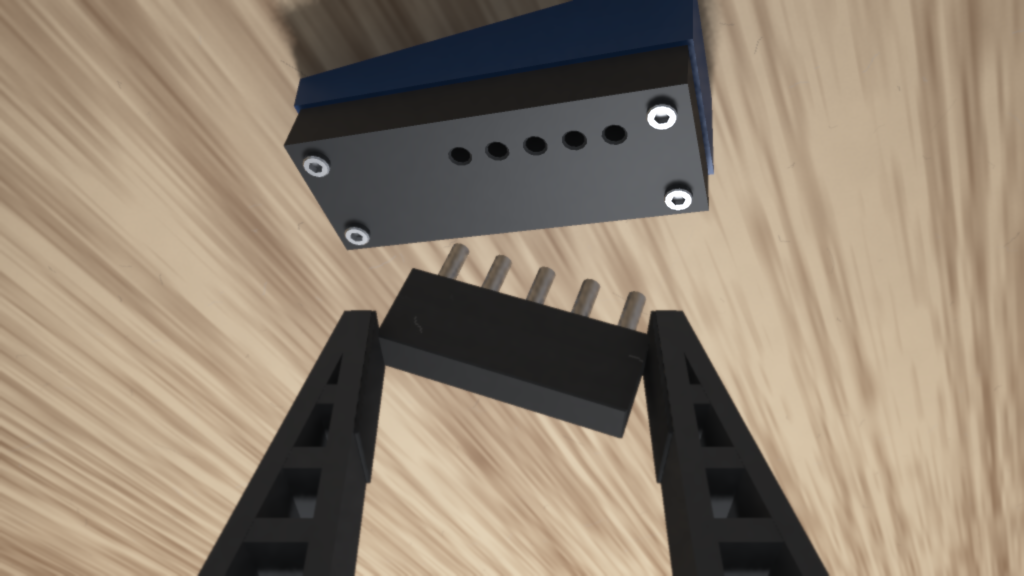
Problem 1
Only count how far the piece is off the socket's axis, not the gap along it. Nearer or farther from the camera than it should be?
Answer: nearer

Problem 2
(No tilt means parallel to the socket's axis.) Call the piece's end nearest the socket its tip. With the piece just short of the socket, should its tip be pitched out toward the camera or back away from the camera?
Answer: Back away from the camera

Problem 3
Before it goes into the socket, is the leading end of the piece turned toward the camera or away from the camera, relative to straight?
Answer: toward

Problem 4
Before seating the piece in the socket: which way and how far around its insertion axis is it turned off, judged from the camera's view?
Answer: clockwise 16°

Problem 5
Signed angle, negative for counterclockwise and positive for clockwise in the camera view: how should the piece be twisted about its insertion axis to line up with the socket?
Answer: -16°

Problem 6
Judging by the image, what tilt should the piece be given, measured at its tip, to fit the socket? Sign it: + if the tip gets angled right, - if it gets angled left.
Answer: -12°

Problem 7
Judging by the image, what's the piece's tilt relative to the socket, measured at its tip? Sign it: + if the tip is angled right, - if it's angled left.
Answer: 12°

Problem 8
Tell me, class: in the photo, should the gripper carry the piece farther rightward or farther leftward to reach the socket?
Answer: It should carry it farther leftward.

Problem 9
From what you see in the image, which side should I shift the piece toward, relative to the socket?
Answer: The left

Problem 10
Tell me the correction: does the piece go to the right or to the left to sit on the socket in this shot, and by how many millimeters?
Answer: To the left, 5.9 millimeters
